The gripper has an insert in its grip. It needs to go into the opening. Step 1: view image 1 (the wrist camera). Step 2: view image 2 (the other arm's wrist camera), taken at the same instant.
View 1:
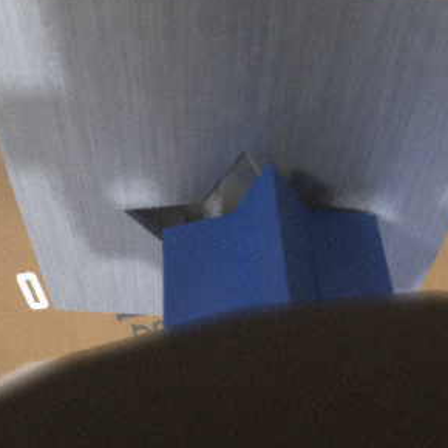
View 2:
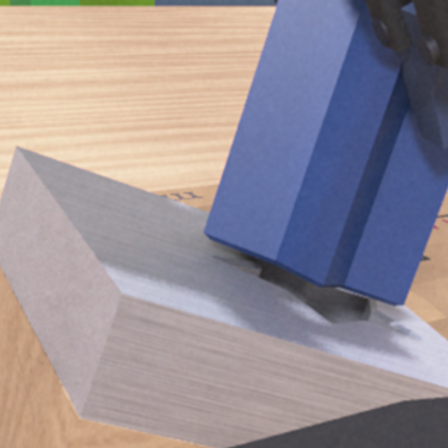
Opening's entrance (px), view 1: [238, 244]
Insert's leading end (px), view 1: [269, 242]
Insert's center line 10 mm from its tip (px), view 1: [273, 280]
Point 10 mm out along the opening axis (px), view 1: [237, 281]
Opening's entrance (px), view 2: [320, 291]
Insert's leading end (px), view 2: [299, 268]
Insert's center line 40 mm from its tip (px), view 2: [368, 69]
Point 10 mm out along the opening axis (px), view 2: [339, 244]
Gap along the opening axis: 1.8 mm
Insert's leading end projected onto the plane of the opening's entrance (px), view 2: [295, 276]
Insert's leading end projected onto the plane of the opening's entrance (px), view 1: [268, 236]
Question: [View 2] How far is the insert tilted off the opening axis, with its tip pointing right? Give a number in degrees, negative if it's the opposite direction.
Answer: +2
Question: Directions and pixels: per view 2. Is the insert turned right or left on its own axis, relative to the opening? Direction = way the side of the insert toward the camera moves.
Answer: Right
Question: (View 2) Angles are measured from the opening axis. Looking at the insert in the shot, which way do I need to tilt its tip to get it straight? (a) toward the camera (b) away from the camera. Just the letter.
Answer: b
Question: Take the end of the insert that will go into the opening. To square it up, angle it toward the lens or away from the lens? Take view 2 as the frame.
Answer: Away from the lens
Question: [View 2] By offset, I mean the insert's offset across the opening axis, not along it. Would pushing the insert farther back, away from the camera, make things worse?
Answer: Yes
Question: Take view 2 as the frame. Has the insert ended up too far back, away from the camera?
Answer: Yes
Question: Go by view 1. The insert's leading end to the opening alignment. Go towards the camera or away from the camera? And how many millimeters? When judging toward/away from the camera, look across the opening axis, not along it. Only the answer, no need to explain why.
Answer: Away, 2.6 mm
